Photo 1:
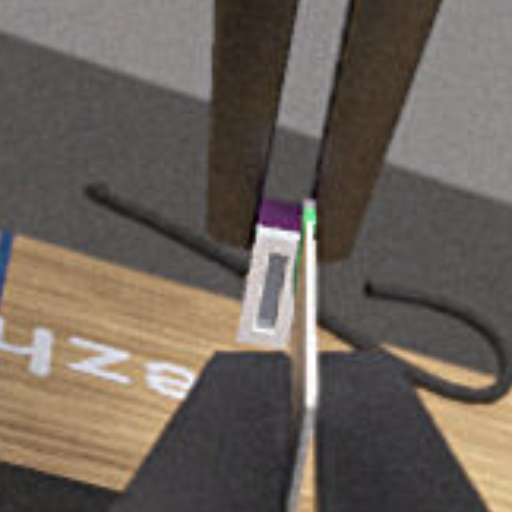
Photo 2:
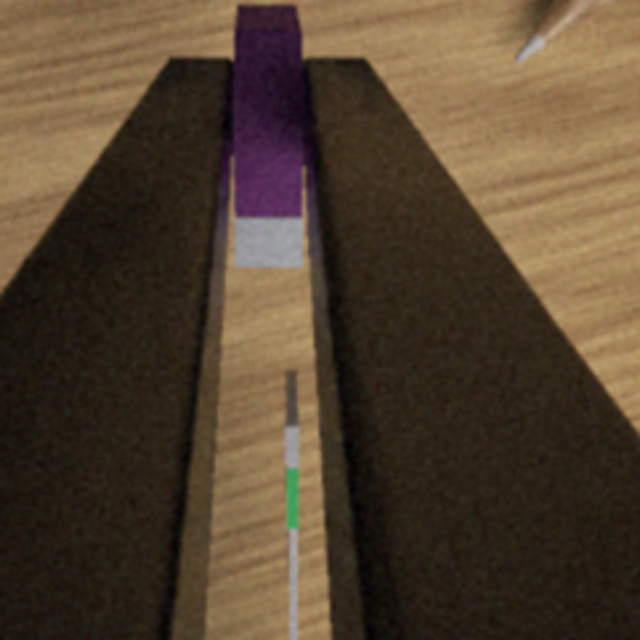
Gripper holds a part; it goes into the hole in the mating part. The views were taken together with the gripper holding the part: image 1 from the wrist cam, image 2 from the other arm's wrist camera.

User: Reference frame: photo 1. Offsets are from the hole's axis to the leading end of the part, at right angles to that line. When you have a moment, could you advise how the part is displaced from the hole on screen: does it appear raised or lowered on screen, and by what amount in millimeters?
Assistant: Raised, 10.6 mm

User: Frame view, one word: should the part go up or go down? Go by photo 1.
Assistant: down

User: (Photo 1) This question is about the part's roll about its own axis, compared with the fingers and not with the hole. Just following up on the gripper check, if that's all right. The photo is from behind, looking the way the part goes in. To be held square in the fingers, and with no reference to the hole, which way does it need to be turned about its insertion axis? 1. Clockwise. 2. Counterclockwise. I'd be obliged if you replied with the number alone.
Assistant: 2

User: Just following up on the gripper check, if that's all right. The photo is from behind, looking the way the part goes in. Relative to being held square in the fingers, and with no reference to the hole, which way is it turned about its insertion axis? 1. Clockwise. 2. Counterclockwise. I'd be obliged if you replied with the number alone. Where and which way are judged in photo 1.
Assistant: 1

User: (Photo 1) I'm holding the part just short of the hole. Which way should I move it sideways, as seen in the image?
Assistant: Left.

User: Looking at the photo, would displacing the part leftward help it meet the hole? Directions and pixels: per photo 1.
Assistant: Yes

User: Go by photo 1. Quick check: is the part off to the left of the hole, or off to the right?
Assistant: It's off to the right.

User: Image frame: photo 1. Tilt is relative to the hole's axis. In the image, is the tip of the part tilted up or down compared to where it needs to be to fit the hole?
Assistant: up

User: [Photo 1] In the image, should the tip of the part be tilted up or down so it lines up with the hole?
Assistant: down
